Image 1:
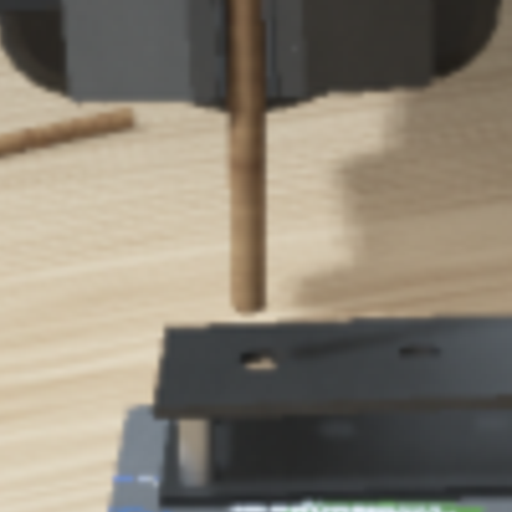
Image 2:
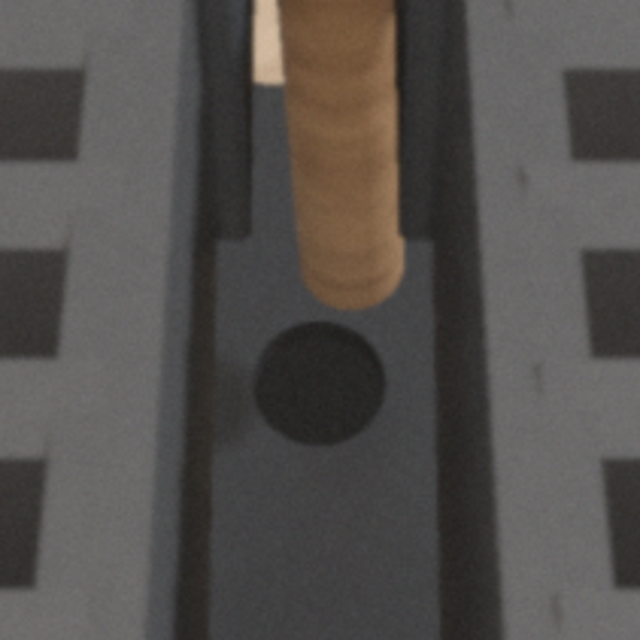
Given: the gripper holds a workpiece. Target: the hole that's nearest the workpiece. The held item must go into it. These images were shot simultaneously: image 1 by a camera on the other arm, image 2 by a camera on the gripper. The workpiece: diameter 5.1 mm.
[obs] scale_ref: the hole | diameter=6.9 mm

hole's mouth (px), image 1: (263, 357)
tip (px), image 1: (249, 309)
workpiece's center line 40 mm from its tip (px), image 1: (245, 29)
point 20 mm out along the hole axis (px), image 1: (257, 222)
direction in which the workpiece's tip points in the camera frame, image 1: [0.01, 0.89, 0.46]
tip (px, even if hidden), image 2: (351, 268)
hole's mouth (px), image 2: (319, 382)
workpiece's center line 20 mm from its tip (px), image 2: (339, 48)
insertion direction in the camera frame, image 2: [0.00, 0.64, 0.76]
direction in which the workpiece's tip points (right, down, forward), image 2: [0.03, 0.64, 0.77]
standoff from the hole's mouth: 8 mm
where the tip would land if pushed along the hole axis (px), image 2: (350, 342)
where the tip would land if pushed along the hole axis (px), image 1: (251, 363)
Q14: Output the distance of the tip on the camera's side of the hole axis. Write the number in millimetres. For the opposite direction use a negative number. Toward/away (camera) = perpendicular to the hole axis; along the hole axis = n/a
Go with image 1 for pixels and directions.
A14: 2
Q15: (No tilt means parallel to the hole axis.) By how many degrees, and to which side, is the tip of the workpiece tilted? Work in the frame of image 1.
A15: 2° to the left
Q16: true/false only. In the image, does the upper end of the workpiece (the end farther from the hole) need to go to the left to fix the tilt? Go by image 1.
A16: true
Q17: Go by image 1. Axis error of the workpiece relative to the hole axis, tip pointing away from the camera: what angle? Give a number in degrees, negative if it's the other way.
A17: 0
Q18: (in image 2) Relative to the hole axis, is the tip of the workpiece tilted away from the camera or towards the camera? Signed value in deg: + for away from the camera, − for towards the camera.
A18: 0
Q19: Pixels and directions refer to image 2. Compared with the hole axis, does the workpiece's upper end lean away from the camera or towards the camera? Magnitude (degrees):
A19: 0 degrees
